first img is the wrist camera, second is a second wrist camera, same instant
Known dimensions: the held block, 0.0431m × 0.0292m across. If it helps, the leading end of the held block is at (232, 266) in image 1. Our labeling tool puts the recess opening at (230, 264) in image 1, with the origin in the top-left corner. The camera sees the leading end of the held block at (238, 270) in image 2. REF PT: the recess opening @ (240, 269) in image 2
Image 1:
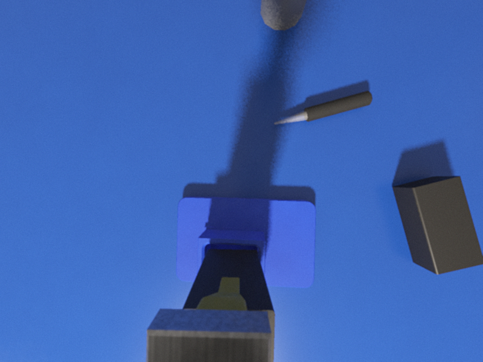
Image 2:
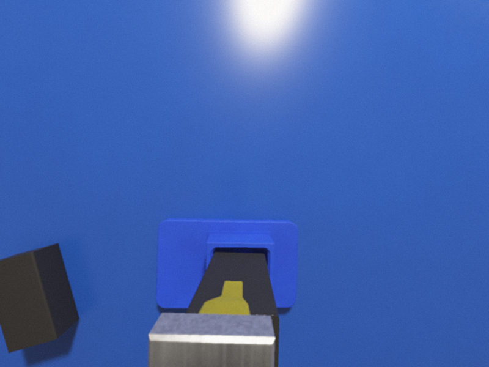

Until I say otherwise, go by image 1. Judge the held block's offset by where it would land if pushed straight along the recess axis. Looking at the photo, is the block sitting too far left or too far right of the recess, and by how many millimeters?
Too far right, 1 mm
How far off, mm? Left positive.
-1 mm
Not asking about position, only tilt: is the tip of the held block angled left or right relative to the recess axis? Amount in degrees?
Left, 4.0°
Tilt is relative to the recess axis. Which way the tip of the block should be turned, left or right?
It should be turned to the right.
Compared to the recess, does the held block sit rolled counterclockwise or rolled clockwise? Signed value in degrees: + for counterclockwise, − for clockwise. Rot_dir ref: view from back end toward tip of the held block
0.0
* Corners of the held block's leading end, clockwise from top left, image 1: (207, 248), (257, 249), (256, 284), (206, 283)
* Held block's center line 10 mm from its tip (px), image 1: (231, 271)
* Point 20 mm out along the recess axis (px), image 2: (241, 280)
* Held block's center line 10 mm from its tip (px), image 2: (238, 275)
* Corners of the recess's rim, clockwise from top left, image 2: (212, 249), (268, 249), (267, 288), (211, 288)
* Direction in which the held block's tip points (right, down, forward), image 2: [0.02, 0.00, 1.00]
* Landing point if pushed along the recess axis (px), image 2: (238, 268)
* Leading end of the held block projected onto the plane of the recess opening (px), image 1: (232, 265)
